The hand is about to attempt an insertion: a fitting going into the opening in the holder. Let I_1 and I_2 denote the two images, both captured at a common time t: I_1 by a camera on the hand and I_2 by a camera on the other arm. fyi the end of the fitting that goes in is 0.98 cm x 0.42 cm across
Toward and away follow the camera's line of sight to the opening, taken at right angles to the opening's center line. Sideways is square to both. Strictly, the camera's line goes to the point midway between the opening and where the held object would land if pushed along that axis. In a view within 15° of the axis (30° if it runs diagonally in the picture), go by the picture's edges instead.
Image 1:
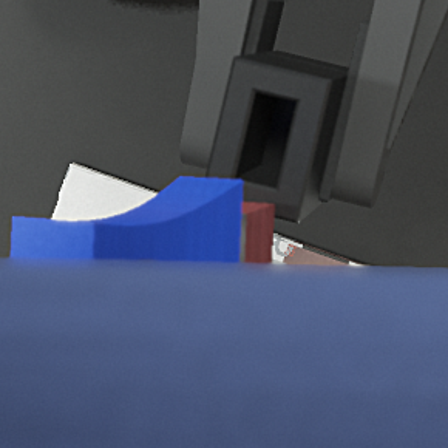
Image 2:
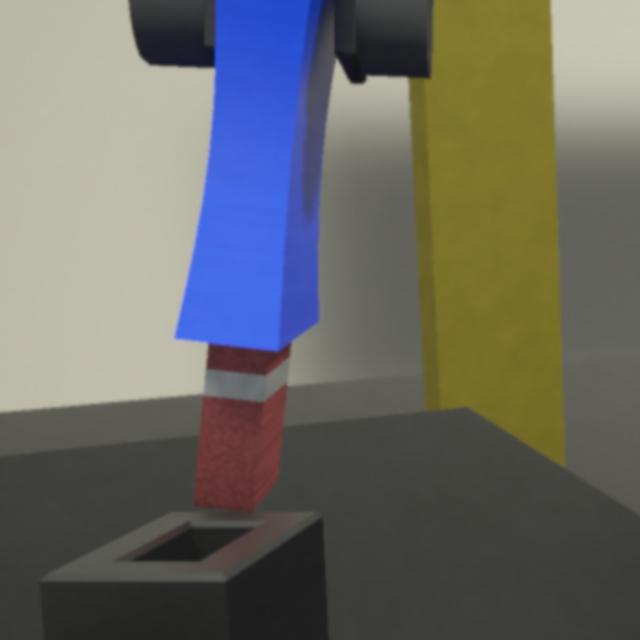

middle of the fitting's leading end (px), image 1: (256, 244)
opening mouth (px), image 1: (265, 140)
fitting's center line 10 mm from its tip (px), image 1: (219, 259)
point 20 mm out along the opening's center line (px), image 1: (215, 162)
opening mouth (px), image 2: (193, 540)
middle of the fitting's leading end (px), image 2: (237, 494)
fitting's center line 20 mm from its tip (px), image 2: (262, 238)
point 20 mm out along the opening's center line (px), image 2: (176, 249)
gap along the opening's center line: 0.5 mm
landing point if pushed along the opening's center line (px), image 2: (237, 501)
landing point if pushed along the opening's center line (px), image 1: (257, 243)

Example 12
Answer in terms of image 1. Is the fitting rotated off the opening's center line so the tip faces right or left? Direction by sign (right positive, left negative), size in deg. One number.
8

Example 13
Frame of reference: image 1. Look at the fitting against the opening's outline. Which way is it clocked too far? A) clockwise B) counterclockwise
B

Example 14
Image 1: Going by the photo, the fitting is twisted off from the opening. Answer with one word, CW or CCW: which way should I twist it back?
CW

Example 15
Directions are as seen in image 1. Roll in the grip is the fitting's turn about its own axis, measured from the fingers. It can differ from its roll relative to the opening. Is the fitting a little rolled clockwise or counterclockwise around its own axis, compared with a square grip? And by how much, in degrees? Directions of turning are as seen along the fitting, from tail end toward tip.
clockwise, 1 deg

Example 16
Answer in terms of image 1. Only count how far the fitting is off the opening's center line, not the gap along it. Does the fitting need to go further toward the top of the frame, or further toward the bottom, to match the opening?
Further toward the top

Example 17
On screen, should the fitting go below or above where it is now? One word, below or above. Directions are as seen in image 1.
above

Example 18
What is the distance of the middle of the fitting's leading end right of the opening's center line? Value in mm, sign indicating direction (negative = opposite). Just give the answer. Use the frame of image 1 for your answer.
-1.0

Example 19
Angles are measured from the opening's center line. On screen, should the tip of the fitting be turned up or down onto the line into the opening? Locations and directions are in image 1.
up

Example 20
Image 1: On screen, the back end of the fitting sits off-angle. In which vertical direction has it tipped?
Up

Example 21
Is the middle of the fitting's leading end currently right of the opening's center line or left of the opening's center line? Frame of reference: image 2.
right

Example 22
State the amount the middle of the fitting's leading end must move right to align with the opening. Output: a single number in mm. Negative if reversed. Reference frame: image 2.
-3.1
